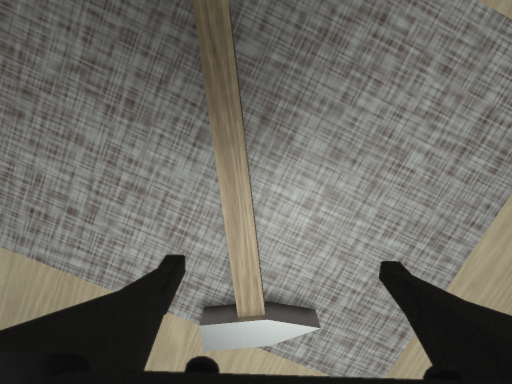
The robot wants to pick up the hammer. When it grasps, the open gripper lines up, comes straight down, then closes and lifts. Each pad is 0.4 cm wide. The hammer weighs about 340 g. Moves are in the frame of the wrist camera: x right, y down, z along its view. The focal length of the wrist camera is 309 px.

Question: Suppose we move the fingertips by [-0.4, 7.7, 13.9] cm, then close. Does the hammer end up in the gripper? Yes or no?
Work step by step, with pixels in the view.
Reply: Open fingertips: [220, 319] and [305, 322]
Their height above the table: 0.6 cm
Way in: a finger hits the hammer at [208, 336].
Answer: No

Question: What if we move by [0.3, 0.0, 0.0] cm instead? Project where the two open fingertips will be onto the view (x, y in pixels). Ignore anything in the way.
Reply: [194, 263] and [387, 269]

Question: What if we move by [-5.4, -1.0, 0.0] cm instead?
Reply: [35, 235] and [228, 241]
